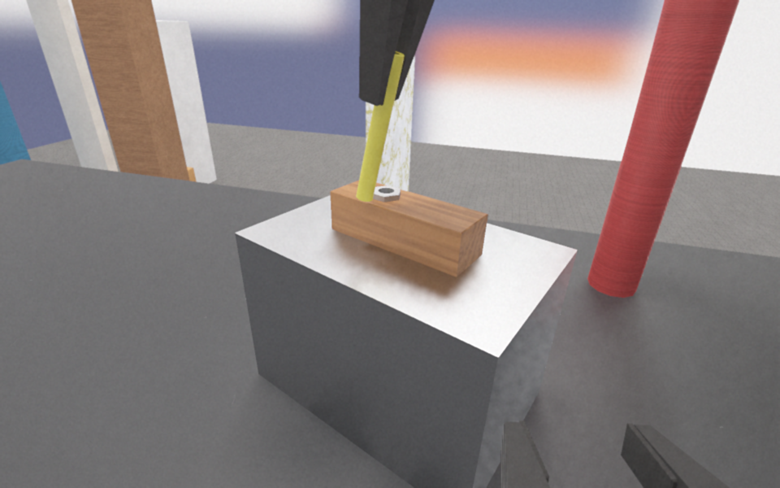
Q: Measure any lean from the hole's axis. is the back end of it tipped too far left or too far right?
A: right

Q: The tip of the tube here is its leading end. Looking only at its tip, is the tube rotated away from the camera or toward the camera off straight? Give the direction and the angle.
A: Away from the camera, 6.9°

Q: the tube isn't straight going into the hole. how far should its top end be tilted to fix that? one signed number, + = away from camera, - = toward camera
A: +6.9°

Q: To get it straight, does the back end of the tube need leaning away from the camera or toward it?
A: Away from the camera

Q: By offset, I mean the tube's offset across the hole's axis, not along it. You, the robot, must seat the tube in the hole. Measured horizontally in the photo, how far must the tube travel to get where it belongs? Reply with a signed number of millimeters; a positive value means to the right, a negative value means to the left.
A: +13 mm

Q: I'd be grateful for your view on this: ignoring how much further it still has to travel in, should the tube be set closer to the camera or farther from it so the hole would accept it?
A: farther

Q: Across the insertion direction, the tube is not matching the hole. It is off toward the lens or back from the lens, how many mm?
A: Toward the lens, 15 mm.

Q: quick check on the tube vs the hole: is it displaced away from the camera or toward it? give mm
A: toward the camera, 15 mm
